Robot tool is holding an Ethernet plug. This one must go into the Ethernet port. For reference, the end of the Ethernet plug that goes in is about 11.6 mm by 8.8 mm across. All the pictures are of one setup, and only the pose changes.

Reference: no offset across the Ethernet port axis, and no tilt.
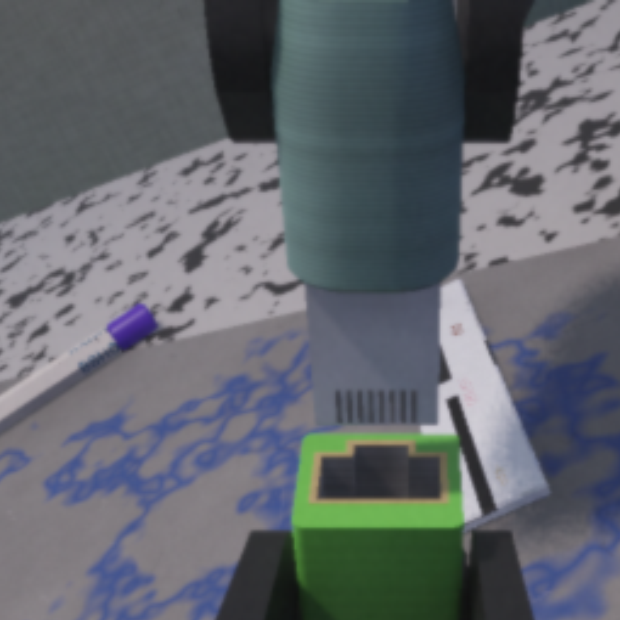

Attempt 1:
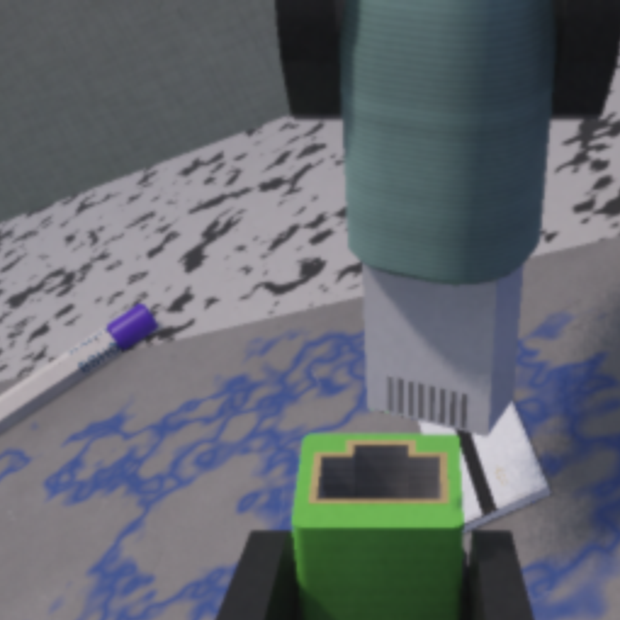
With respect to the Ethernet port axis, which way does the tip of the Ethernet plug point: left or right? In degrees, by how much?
0 degrees

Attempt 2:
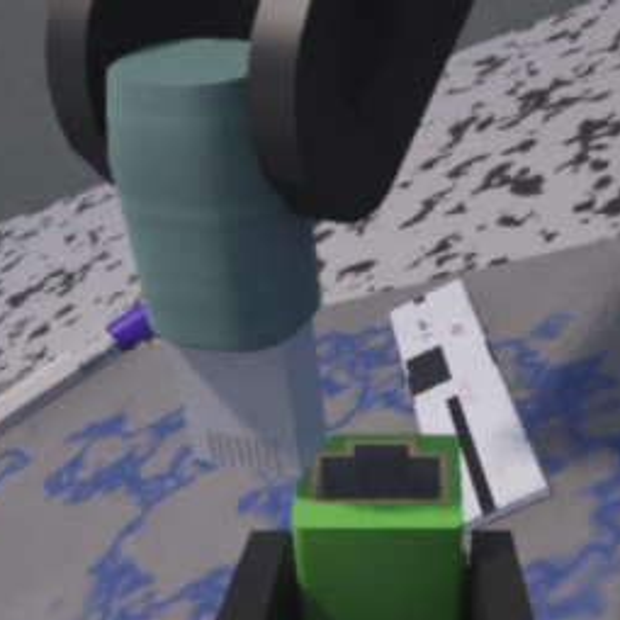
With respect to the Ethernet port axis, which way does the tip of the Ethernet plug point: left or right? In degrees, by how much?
right, 3 degrees

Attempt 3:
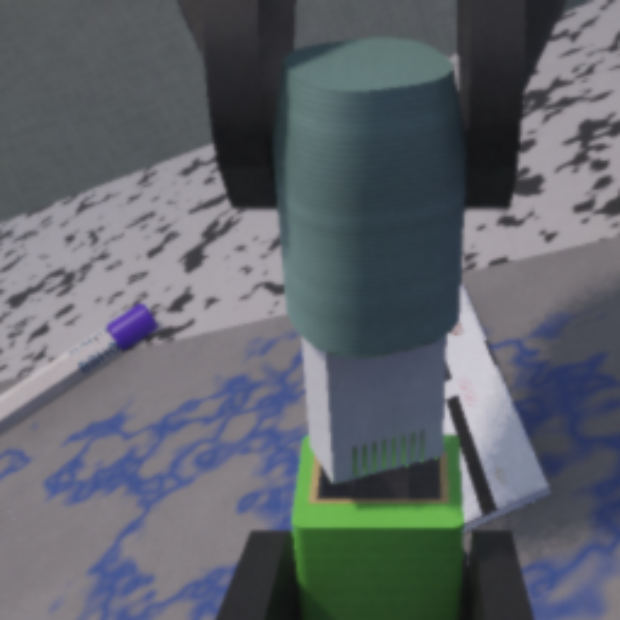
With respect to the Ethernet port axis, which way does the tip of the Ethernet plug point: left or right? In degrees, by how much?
0 degrees

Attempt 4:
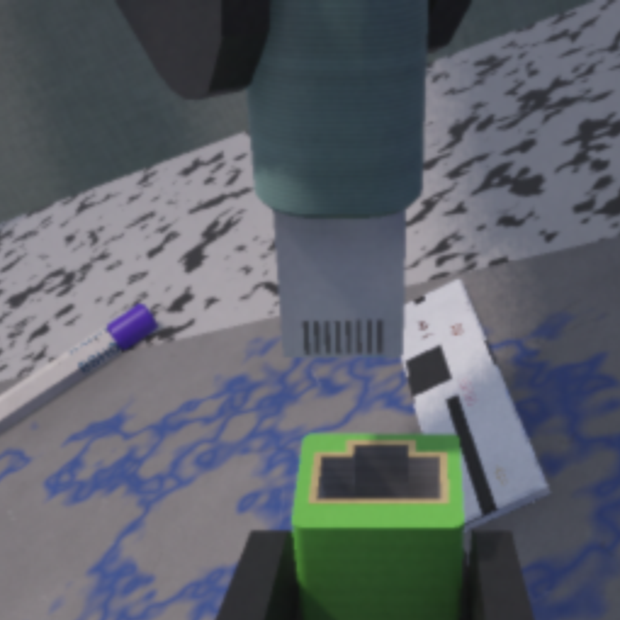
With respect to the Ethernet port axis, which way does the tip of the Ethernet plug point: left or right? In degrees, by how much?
left, 1 degree

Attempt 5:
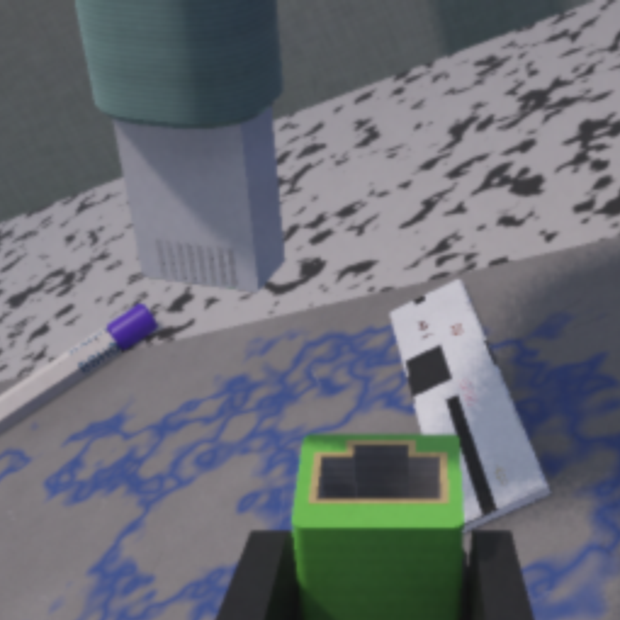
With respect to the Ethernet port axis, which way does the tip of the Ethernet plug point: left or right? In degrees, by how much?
0 degrees

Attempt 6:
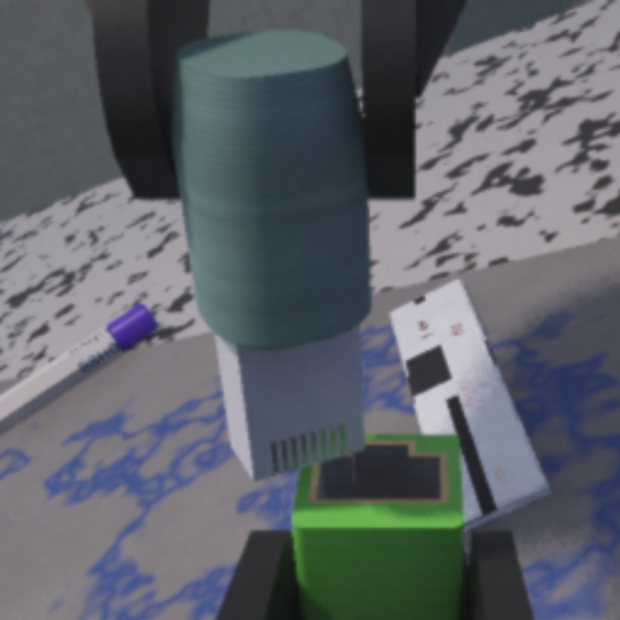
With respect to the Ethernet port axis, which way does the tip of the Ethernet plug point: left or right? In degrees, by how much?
0 degrees

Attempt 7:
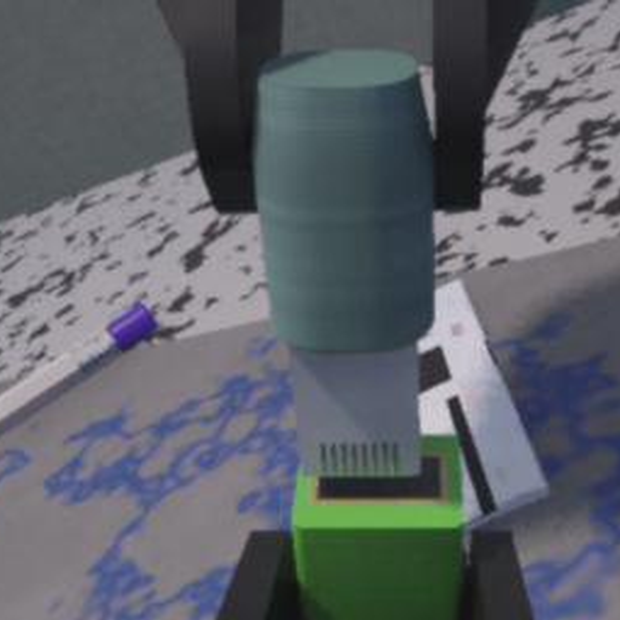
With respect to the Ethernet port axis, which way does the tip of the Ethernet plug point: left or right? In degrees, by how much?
right, 1 degree
